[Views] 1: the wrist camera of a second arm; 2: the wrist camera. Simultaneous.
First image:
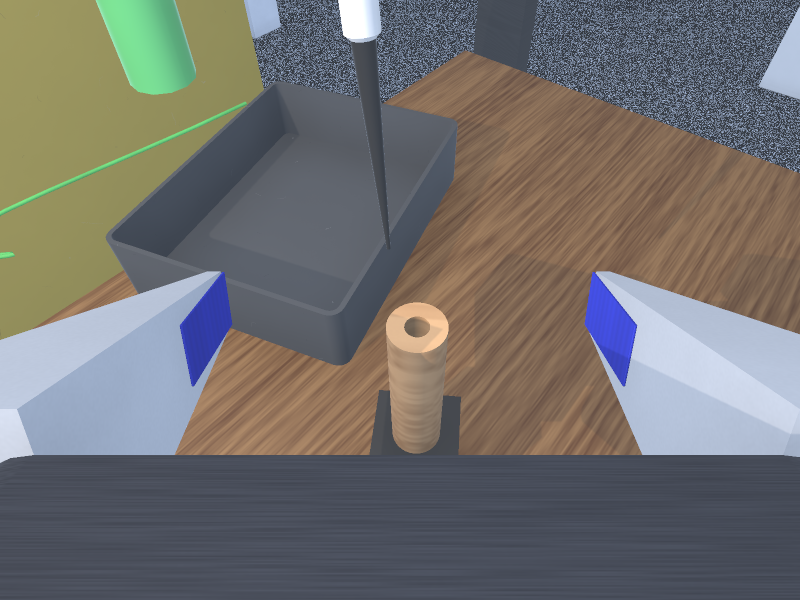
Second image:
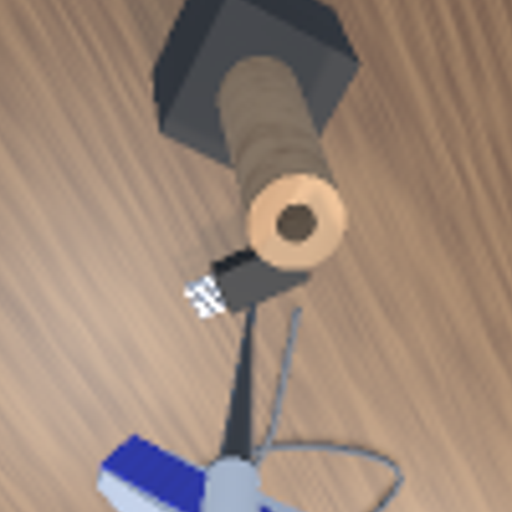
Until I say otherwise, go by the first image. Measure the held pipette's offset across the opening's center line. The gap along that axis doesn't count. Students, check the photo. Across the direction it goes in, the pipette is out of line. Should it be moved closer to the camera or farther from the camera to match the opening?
Closer

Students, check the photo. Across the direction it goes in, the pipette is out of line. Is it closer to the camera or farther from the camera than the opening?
Farther

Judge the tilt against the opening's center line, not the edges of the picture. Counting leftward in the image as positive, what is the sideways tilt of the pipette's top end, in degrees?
3.6°

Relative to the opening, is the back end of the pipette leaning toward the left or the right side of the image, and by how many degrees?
Toward the left side, 3.6 degrees

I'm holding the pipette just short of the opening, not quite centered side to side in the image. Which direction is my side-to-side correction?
Rightward.

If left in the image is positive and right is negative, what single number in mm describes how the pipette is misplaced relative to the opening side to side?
+7 mm

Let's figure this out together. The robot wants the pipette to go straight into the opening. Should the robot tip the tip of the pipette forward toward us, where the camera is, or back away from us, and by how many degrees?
Back away from us, 7.7 degrees.

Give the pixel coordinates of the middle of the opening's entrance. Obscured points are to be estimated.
[417, 326]

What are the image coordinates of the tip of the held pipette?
[388, 248]

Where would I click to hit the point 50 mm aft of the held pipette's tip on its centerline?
[362, 36]

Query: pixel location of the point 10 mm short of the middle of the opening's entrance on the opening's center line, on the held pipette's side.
[417, 303]

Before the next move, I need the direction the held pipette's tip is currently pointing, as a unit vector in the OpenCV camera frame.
[0.07, 0.74, 0.67]

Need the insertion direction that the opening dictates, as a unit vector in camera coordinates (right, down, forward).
[0.01, 0.64, 0.77]

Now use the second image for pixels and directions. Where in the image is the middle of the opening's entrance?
[296, 223]

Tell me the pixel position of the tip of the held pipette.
[251, 304]

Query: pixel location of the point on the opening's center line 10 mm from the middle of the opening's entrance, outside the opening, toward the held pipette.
[303, 248]

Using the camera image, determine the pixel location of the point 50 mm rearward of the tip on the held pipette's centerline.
[233, 477]

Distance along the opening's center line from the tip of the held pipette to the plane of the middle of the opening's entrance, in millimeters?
22 mm

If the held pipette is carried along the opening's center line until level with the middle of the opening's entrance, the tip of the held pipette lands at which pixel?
[239, 245]

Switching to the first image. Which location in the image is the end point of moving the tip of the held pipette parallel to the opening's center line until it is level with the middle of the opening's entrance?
[391, 304]
